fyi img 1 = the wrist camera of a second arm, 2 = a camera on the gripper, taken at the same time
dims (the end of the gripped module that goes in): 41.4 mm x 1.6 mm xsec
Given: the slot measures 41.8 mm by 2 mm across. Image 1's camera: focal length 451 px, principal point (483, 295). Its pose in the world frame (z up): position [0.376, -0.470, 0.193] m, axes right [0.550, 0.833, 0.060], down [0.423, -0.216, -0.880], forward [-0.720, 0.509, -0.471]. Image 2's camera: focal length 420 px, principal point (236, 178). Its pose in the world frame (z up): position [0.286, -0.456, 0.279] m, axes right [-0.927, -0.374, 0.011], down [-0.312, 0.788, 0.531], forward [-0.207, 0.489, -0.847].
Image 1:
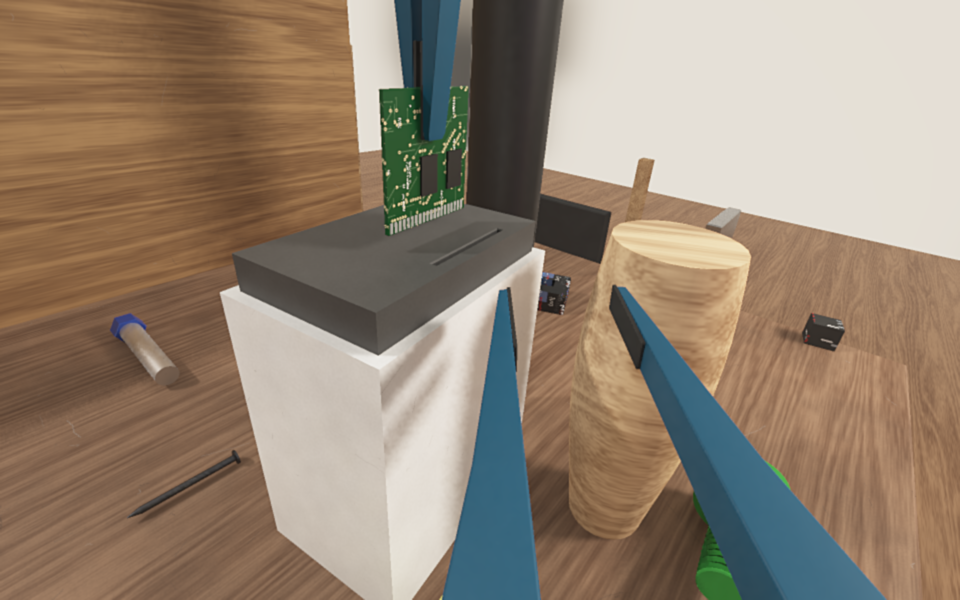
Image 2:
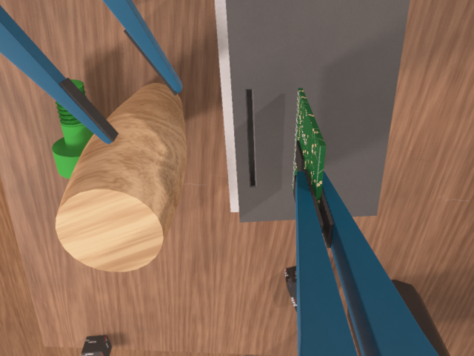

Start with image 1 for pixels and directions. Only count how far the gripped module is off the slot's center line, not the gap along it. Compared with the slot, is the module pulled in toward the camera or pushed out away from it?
Pushed out

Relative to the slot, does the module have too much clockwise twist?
Yes.

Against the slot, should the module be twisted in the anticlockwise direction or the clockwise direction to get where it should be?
anticlockwise

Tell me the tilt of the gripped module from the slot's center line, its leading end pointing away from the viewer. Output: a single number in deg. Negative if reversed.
0
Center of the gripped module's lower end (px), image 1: (428, 220)
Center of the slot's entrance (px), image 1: (470, 244)
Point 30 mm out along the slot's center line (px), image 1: (474, 157)
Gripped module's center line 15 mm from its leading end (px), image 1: (428, 178)
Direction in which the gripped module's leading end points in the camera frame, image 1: [-0.06, 0.88, 0.47]
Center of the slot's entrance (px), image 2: (251, 141)
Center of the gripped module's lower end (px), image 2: (296, 141)
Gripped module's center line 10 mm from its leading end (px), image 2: (300, 154)
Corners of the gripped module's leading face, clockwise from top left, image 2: (297, 88), (302, 88), (296, 187), (292, 187)
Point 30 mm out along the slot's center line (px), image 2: (255, 183)
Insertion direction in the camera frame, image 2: [-0.01, -0.53, 0.85]
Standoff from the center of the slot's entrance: 5.6 mm
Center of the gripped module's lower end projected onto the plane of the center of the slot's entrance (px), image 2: (294, 134)
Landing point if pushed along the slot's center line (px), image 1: (428, 235)

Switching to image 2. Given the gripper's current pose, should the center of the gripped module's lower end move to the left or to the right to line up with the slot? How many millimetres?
17.0 mm left

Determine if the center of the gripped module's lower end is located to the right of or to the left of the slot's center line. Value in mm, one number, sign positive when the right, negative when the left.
17.0
